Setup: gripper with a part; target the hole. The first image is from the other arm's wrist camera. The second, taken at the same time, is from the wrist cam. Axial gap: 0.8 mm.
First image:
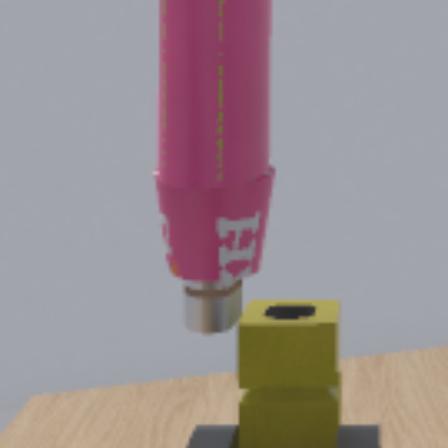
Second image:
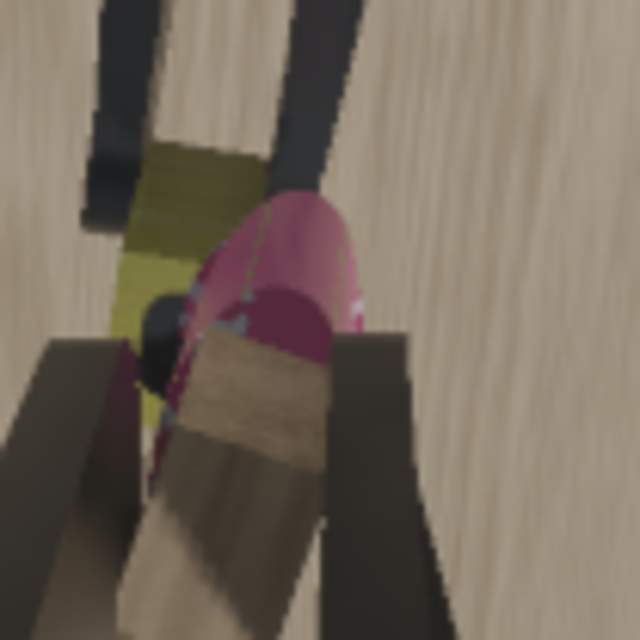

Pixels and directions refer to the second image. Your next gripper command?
Tilt the part's rear end 3° right and 7° farther from the camera, pivoting on its leading end. Twist it 10° counterclockwise, as seen from its rear end. Shift the part 8.0 mm left and 9.4 mm farther from the camera. Then guide it straight in.
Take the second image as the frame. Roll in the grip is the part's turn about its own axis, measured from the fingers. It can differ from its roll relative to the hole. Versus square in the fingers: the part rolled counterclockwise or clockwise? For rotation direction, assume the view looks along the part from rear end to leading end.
clockwise
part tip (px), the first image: x=213, y=321
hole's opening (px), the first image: x=290, y=311
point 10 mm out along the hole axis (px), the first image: x=288, y=226
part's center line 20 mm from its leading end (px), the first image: x=215, y=143
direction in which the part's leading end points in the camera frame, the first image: [-0.01, 1.00, 0.06]
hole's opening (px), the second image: x=174, y=346
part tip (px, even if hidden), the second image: x=287, y=255
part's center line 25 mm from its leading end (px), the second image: x=264, y=357
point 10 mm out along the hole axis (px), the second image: x=163, y=403
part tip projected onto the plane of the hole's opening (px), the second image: x=287, y=251
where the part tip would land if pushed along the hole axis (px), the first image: x=213, y=328
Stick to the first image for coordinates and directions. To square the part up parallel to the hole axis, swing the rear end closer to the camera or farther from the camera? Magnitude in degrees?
7° farther
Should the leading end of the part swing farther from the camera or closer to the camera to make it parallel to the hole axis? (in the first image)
closer
